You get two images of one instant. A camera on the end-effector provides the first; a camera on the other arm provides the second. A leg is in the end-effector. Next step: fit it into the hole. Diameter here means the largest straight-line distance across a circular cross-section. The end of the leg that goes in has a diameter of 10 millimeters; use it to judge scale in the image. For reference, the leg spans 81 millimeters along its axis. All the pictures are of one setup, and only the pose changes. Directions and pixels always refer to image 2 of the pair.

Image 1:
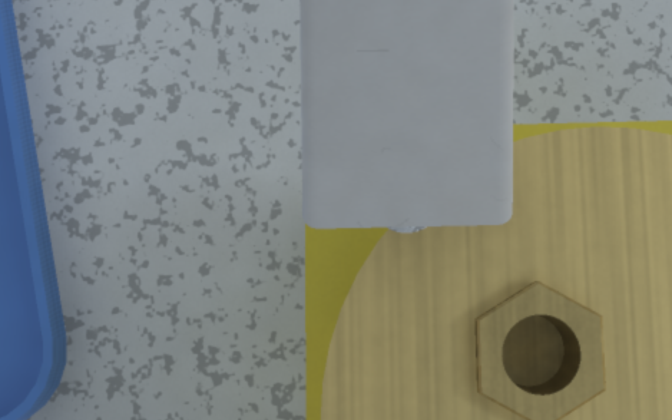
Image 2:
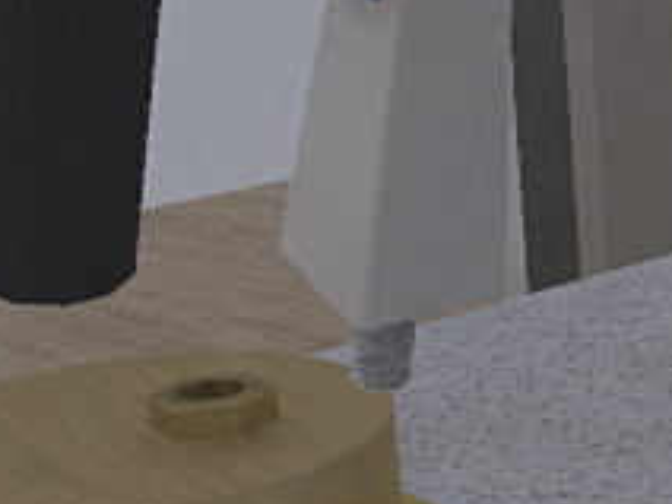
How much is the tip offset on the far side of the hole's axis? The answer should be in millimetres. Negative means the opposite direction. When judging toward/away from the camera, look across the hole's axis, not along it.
-11.2
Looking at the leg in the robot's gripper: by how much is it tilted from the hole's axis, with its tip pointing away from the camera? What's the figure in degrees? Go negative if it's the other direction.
20
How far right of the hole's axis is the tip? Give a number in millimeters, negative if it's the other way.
26.9
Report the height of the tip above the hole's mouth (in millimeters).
2.7 mm

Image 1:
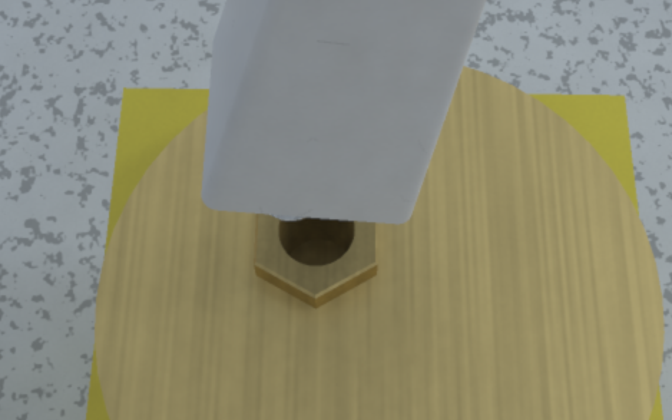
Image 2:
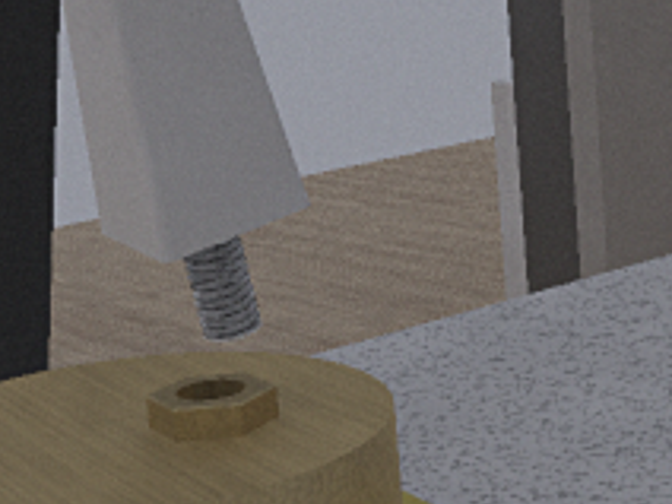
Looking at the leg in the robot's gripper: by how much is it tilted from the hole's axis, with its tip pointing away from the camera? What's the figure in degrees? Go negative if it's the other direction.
8
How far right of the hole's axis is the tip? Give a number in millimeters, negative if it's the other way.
4.6
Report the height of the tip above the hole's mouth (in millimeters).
9.5 mm

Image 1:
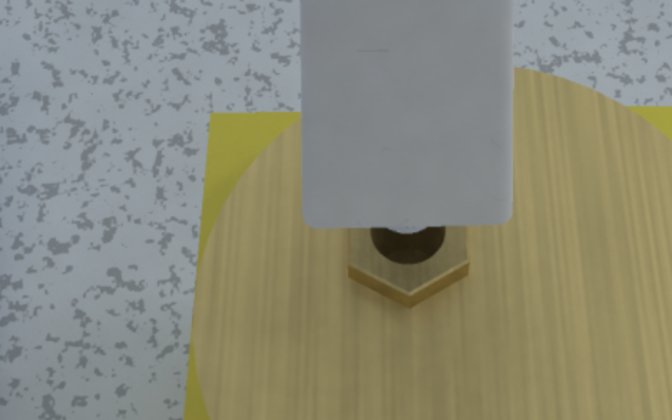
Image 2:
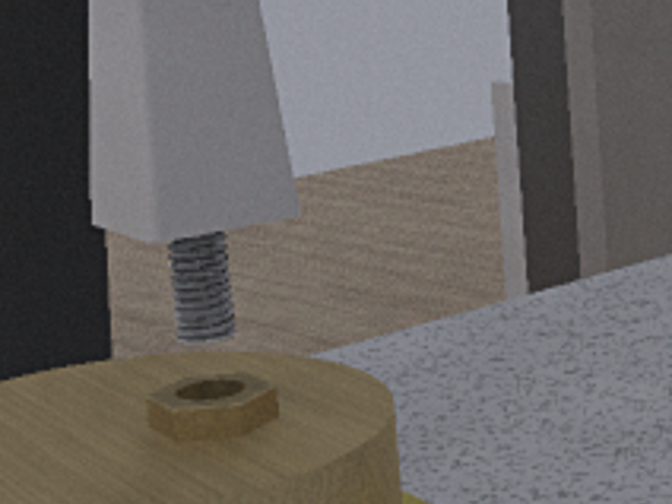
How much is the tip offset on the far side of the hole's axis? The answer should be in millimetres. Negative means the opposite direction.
0.1
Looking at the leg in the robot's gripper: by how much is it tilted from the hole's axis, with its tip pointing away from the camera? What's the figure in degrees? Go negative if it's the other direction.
0
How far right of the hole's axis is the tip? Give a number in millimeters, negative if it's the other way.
0.2
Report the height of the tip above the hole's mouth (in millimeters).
8.7 mm
